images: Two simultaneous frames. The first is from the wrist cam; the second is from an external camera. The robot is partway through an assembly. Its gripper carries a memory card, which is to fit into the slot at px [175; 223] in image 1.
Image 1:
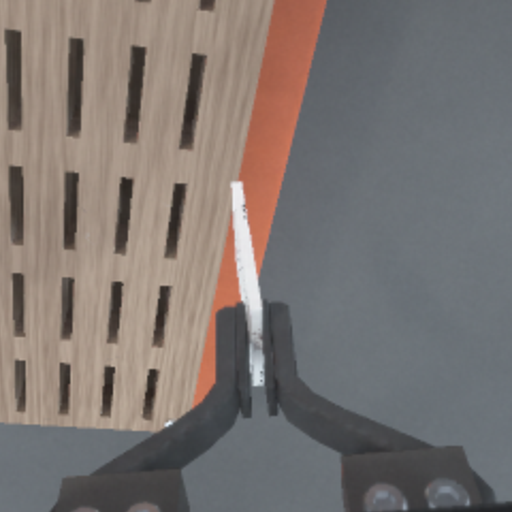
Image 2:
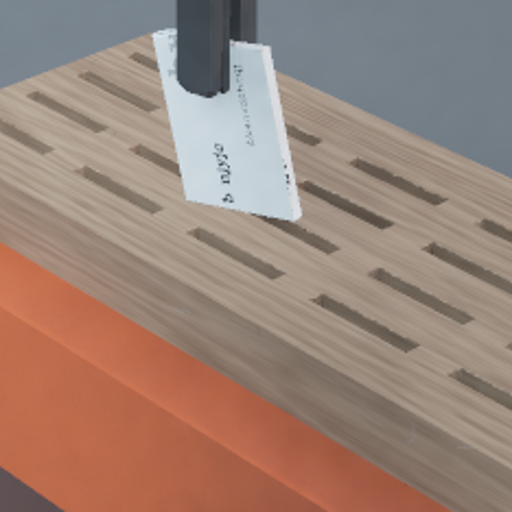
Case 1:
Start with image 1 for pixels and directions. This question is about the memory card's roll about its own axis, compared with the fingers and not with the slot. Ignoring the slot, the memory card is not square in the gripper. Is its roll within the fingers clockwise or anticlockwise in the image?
Clockwise

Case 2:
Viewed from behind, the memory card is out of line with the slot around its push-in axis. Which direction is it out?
Counterclockwise

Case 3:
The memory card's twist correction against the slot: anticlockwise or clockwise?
The twist correction is clockwise.

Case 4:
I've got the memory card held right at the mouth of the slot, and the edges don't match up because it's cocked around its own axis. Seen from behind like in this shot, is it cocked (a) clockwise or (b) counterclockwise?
b

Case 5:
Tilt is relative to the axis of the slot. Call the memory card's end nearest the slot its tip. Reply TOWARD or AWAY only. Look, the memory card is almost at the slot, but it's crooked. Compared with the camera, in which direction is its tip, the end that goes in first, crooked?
TOWARD

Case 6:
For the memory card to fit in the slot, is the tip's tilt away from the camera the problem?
No

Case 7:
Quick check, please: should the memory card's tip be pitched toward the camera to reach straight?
No

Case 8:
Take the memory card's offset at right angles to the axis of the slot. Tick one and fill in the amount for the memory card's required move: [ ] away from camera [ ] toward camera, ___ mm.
Away from camera, 17.1 mm

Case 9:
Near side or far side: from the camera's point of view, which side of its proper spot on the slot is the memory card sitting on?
Near side

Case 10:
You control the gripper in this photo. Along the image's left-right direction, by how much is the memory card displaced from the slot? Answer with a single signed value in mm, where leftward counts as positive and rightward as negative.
-14.9 mm

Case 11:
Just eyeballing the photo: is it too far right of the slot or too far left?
It's too far right.

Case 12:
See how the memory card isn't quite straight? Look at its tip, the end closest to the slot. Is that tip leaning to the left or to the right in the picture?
Left

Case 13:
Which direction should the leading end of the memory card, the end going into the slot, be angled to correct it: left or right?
right
